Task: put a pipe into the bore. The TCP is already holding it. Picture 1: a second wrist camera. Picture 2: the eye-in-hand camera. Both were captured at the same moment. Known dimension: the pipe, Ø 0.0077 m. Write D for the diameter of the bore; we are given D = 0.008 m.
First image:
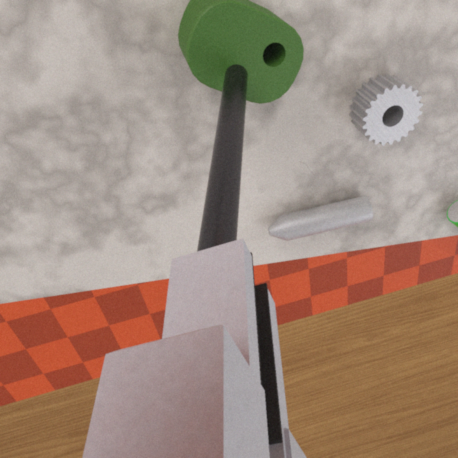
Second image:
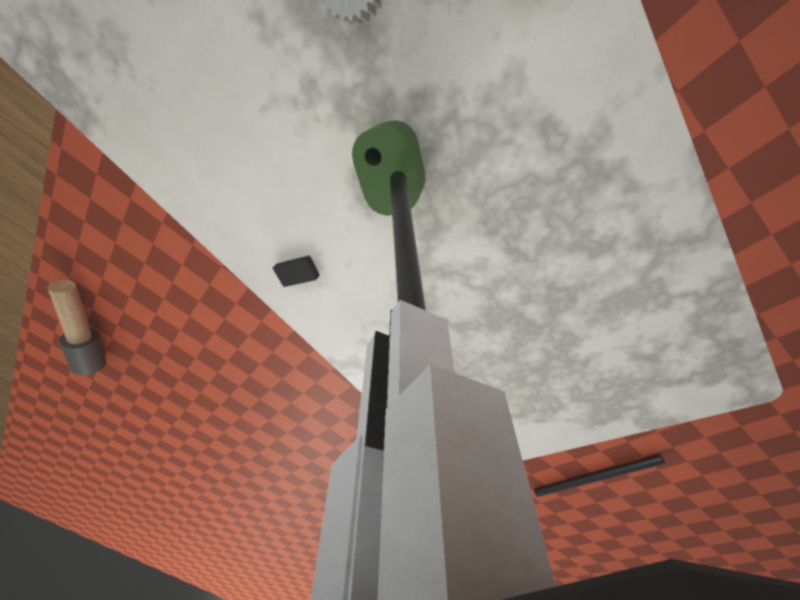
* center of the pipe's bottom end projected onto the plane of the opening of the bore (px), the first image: (233, 71)
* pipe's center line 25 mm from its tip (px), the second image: (400, 206)
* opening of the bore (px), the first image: (274, 54)
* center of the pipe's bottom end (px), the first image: (236, 75)
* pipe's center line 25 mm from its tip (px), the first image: (232, 111)
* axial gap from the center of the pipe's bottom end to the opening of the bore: 4.3 mm
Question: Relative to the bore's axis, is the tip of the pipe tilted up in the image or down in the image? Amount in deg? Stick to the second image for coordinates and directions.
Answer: 9° up
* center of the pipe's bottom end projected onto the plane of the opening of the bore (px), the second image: (399, 176)
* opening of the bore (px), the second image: (373, 157)
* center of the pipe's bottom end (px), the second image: (398, 179)
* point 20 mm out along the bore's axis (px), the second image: (360, 167)
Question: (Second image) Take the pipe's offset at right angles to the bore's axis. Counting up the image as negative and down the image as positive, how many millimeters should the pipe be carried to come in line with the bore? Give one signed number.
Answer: -8.2 mm
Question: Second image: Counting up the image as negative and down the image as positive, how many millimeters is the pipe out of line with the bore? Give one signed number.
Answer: +8.2 mm
